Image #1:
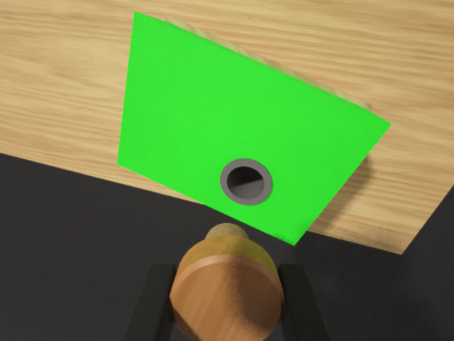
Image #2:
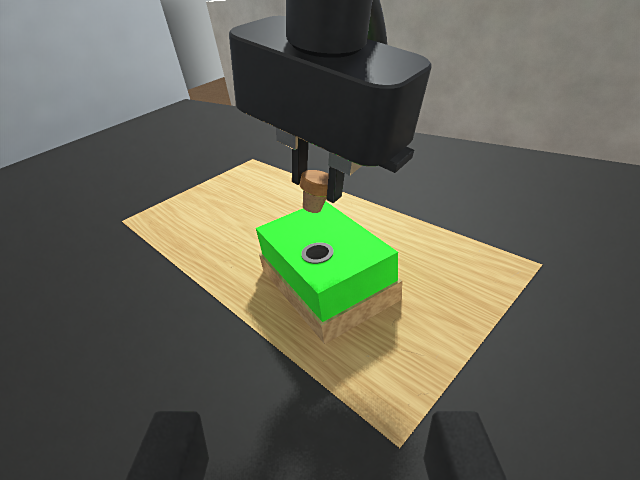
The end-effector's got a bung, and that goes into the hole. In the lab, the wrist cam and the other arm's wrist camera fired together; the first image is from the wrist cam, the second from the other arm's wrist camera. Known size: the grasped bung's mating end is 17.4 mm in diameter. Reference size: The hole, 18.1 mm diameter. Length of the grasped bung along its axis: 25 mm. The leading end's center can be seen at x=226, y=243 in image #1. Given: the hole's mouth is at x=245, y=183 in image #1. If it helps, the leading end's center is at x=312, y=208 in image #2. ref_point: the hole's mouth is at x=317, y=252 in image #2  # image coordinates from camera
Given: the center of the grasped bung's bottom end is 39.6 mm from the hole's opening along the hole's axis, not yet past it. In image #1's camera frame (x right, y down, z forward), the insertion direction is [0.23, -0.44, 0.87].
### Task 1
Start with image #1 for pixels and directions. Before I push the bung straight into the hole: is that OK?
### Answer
Not yet. Swing the bung's rear end 9° left and 17° farther from the camera, pivoting on its leading end. Move the bung 1.0 mm farther from the camera. Then slide it straight in.
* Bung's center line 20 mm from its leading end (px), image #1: x=226, y=292
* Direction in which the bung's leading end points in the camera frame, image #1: [0.00, -0.23, 0.97]
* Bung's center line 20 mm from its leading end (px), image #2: x=317, y=183
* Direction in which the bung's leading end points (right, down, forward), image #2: [-0.21, 0.82, 0.54]
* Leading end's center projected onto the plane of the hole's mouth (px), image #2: x=318, y=251
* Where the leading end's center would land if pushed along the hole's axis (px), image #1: x=245, y=181
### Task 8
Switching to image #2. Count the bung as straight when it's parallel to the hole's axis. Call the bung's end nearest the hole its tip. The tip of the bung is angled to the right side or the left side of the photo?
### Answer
It is angled to the left side.
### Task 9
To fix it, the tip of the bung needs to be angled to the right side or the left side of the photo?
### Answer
It needs to be angled to the right side.
